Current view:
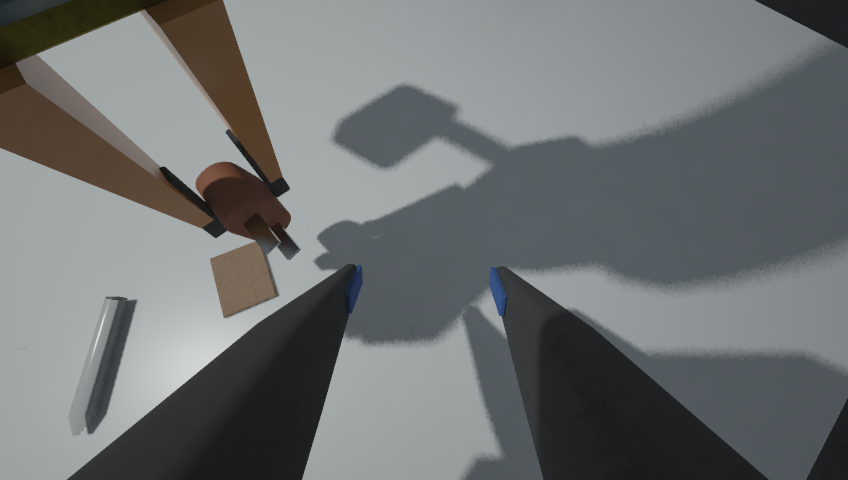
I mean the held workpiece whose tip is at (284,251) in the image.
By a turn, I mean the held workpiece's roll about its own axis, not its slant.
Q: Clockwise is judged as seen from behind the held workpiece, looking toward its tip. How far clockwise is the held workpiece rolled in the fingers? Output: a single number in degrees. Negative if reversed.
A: +16
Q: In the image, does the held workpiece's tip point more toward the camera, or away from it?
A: Toward
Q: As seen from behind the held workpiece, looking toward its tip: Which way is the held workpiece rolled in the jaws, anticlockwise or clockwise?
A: Clockwise
